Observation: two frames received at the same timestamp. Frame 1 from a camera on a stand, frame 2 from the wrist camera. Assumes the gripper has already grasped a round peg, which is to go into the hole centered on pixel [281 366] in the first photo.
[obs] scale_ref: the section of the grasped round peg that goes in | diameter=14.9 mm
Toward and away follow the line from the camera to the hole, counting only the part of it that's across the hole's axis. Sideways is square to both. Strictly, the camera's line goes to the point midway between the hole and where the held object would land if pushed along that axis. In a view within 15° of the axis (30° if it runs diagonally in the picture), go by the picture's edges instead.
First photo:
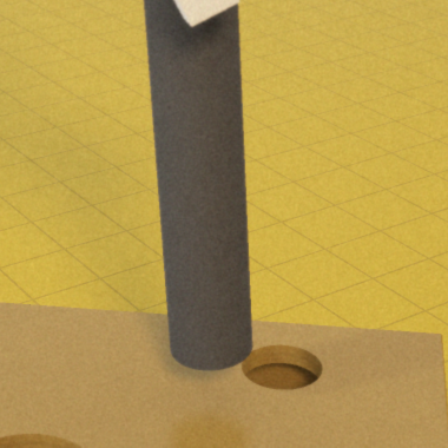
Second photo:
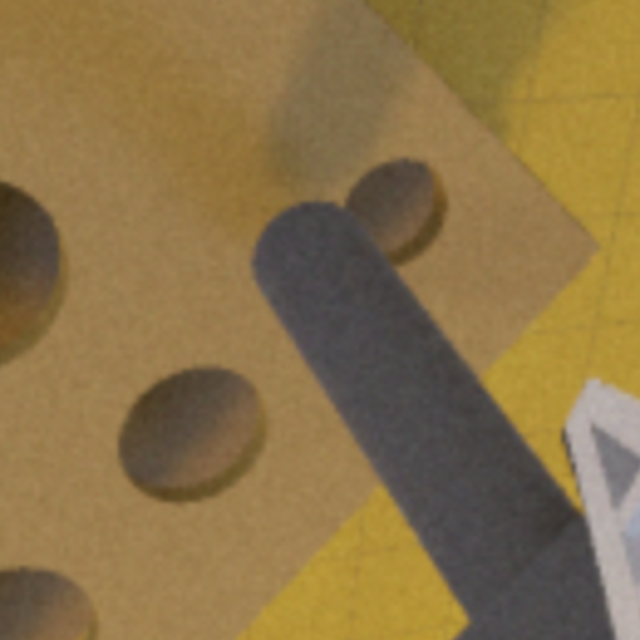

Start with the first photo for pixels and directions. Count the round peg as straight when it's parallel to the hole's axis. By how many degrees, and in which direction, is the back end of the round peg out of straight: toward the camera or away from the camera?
2.1°, toward the camera
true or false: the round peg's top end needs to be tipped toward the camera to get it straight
false
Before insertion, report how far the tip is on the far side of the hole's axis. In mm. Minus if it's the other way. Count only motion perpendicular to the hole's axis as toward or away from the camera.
-9.3
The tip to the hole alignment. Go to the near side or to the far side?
far side
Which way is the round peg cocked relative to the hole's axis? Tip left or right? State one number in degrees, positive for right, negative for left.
3.0
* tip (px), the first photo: (211, 346)
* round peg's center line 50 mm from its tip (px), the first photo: (196, 89)
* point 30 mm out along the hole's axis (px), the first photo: (286, 225)
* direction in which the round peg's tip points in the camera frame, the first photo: [0.06, 0.90, 0.44]
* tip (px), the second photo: (310, 257)
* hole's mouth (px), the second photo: (394, 214)
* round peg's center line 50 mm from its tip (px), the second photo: (462, 475)
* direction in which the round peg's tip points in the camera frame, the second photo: [-0.37, -0.62, 0.69]
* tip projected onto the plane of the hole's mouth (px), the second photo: (280, 222)
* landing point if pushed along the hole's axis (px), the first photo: (211, 392)
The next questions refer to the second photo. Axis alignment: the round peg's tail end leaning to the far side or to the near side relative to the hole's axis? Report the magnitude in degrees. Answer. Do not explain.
near side, 2.6 degrees
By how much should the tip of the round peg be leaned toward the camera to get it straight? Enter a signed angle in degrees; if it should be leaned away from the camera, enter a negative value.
2.6°
